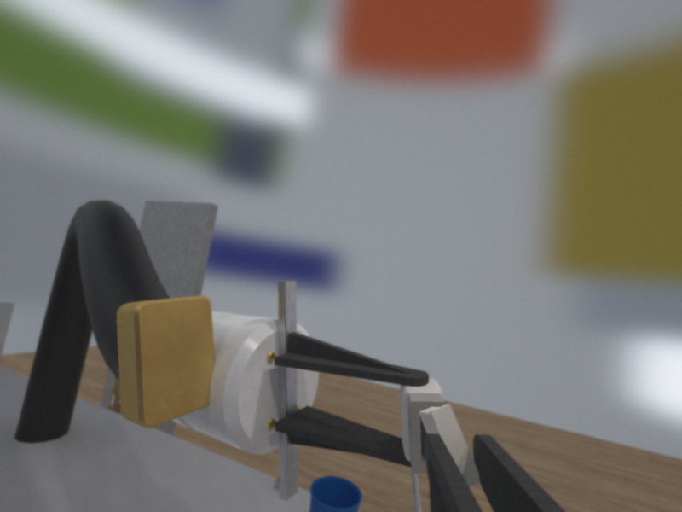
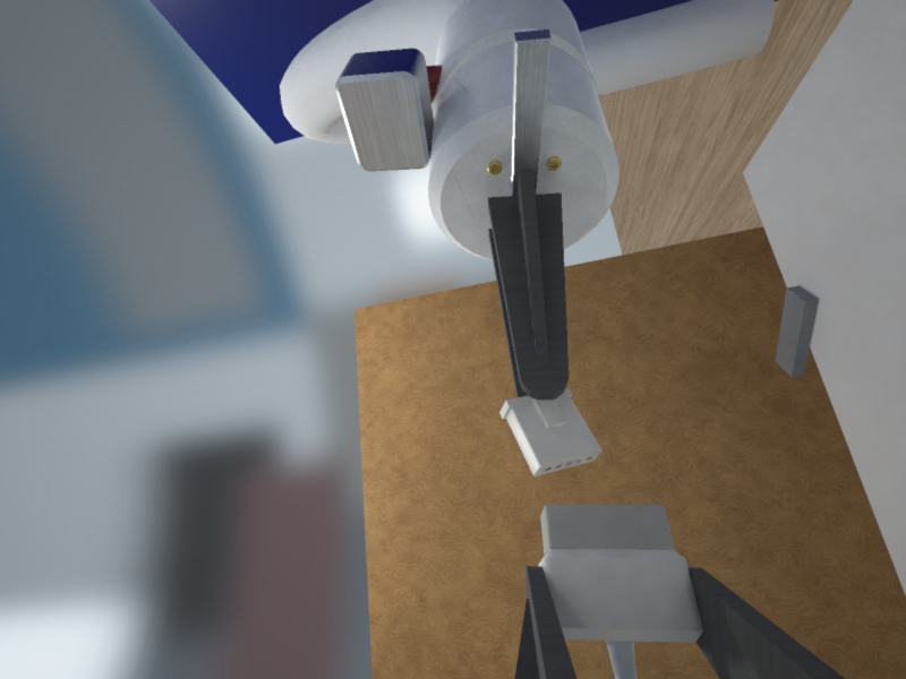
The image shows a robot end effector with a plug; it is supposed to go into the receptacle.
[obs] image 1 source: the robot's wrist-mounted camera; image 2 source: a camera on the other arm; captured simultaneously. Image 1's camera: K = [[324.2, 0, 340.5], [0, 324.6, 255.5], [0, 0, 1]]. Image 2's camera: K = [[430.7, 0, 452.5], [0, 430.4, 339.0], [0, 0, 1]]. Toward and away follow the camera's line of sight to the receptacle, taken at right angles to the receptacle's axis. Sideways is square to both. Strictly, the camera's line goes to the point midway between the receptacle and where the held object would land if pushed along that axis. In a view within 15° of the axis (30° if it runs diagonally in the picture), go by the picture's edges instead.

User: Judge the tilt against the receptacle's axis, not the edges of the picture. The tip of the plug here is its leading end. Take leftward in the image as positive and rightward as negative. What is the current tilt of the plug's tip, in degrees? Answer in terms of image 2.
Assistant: -21°

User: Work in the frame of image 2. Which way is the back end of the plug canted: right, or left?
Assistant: It's canted left.

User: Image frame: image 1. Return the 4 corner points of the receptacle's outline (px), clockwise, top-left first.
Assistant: [419, 410], [436, 411], [438, 464], [421, 464]

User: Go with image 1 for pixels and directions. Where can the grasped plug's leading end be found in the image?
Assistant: [437, 437]

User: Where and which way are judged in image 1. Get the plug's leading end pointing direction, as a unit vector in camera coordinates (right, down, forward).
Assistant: [0.01, 0.41, 0.91]

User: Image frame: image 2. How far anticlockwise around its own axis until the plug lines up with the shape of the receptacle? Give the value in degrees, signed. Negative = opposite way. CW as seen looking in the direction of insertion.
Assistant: -18

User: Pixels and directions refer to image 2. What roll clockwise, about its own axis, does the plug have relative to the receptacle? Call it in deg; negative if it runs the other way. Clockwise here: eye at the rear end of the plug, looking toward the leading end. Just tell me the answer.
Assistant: -18

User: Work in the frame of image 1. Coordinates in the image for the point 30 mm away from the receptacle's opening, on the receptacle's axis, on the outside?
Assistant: [450, 492]

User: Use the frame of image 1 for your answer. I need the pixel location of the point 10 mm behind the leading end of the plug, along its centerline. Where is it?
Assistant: [446, 441]

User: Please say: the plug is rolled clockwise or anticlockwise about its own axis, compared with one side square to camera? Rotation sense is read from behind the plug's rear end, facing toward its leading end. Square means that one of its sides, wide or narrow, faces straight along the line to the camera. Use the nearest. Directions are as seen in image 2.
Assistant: anticlockwise

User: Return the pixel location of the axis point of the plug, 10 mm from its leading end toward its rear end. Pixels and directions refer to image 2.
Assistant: [549, 428]

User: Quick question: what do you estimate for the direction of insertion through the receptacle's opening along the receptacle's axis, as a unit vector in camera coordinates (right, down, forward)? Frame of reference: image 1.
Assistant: [0.08, 0.06, 0.99]

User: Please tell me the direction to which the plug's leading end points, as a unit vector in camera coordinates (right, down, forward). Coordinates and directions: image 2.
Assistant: [0.32, 0.73, -0.60]

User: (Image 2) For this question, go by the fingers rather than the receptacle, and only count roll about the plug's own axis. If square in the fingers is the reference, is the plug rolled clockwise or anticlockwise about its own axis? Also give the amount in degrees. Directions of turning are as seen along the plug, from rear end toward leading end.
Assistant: 19 degrees anticlockwise

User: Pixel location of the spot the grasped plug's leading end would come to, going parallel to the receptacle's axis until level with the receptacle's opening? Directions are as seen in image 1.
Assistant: [430, 422]

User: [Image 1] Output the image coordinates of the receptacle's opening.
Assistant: [429, 437]

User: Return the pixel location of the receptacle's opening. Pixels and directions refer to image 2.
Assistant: [598, 511]

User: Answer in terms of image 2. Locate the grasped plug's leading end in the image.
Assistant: [568, 463]

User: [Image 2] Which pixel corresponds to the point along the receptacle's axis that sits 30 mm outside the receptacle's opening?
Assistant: [579, 391]

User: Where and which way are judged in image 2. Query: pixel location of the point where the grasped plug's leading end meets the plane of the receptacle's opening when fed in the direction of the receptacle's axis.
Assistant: [575, 511]
